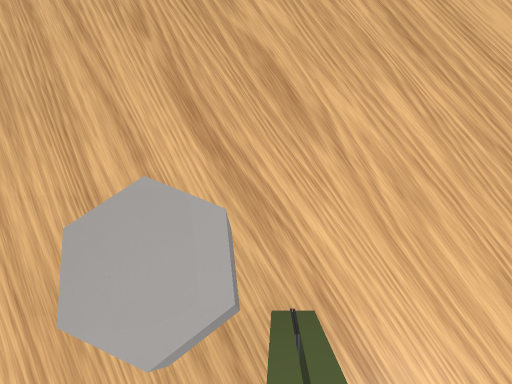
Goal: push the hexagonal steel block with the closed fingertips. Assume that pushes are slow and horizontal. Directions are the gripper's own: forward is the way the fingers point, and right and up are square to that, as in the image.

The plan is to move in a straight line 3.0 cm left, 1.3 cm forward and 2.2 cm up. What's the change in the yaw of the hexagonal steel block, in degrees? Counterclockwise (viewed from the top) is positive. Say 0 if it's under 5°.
17

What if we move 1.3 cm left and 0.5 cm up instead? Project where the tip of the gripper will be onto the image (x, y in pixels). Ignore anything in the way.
(252, 311)
